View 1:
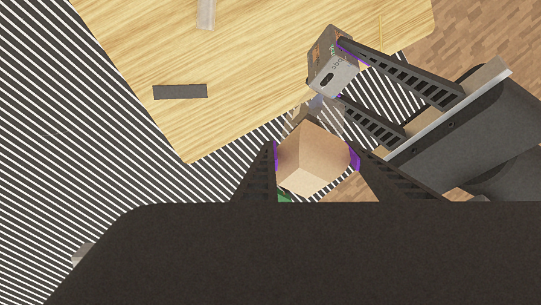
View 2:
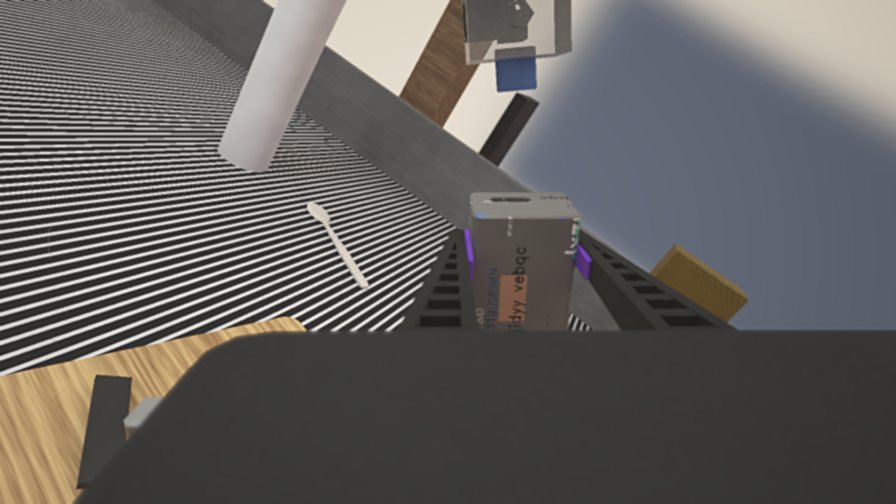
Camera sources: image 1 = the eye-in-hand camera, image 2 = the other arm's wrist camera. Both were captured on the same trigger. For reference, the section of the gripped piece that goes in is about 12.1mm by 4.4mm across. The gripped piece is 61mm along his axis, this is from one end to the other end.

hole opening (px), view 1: x=326, y=79
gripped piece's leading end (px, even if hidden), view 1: x=315, y=99
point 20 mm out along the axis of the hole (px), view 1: x=328, y=98
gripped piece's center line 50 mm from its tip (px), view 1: x=306, y=165
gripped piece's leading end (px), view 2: x=516, y=90
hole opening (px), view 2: x=510, y=199
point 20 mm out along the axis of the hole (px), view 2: x=514, y=132
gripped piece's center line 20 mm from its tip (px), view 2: x=513, y=18
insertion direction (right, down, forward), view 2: [0.00, 0.92, 0.40]
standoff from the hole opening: 30 mm
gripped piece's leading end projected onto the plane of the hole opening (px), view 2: x=511, y=188
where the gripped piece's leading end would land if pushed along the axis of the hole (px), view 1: x=313, y=70

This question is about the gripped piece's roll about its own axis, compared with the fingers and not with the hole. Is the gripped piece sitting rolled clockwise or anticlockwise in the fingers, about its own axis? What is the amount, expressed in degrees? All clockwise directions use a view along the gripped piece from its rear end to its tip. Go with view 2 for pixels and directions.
clockwise, 28°

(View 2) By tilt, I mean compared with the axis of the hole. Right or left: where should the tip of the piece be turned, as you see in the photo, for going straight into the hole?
left

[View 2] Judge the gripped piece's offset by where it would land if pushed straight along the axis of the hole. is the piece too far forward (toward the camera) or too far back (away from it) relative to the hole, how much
too far back, 12 mm

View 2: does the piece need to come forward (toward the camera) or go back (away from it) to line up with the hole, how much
forward, 12 mm

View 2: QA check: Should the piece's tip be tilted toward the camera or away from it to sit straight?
The tip should be tilted 6° away from the camera.

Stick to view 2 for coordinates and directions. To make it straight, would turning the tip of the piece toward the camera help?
No

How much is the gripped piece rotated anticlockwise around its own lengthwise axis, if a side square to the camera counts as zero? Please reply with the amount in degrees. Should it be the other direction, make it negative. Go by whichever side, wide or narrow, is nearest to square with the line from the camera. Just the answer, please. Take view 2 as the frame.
8

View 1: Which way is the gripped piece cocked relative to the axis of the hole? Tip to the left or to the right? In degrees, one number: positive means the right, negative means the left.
8

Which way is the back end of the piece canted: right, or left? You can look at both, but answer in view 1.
It's canted left.
